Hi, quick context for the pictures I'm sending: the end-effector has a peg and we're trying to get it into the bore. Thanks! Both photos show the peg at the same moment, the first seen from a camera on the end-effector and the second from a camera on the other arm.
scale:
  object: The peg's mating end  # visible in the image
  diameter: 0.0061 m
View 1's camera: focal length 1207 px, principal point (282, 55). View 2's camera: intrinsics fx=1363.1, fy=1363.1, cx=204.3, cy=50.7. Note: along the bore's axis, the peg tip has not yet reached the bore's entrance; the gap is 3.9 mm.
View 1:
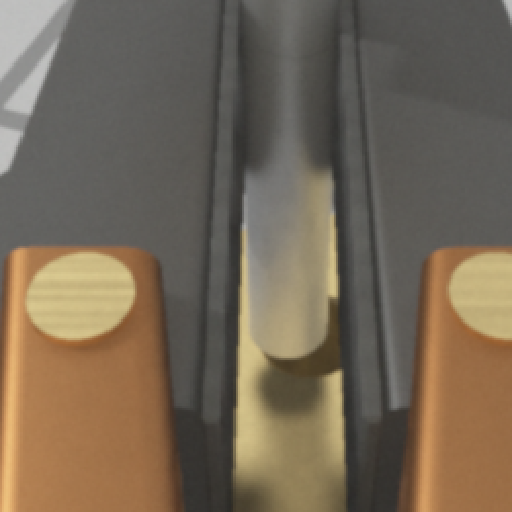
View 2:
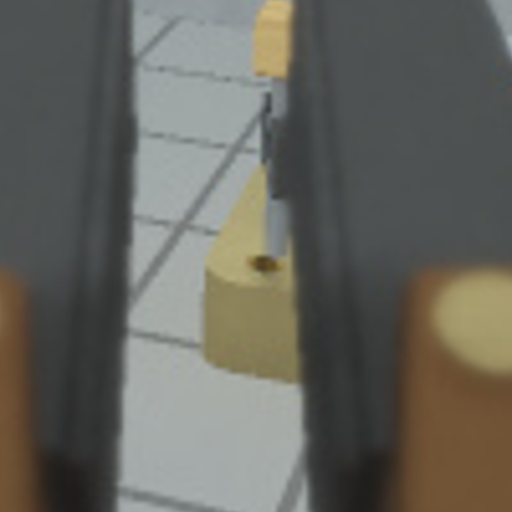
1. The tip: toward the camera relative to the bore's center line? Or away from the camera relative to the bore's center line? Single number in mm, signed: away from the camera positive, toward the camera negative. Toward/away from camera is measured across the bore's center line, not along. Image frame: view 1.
-2.1
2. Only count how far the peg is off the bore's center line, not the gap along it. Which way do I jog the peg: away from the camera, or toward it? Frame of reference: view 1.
away
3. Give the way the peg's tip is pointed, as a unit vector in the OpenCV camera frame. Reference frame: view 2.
[-0.04, 0.95, 0.32]
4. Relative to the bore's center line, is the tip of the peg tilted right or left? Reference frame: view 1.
left
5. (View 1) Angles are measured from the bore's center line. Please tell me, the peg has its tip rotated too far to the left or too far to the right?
Too far to the left.
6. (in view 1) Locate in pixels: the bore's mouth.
(310, 333)
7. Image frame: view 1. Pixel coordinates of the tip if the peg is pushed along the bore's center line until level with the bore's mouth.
(289, 356)
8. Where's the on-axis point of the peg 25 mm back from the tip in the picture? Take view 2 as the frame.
(282, 145)
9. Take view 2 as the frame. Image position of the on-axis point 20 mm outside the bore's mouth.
(270, 181)
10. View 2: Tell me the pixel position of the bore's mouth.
(264, 263)
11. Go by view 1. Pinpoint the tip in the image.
(287, 325)
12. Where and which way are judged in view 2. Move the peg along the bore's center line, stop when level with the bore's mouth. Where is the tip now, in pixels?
(275, 267)
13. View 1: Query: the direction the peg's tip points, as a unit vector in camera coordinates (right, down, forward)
[0.00, 0.77, 0.64]
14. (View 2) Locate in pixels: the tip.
(276, 251)
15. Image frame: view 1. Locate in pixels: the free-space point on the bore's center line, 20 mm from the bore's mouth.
(304, 158)
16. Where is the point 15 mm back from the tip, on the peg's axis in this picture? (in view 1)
(288, 191)
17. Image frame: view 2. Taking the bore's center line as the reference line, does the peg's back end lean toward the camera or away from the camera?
away
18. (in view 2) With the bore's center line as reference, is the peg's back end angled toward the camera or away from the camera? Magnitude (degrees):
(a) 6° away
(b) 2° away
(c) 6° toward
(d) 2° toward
b
